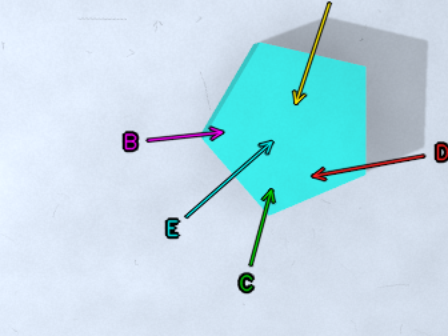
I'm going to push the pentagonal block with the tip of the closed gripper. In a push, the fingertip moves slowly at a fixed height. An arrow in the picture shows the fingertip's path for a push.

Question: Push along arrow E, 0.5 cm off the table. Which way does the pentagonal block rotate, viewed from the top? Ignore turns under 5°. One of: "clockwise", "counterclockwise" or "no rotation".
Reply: no rotation
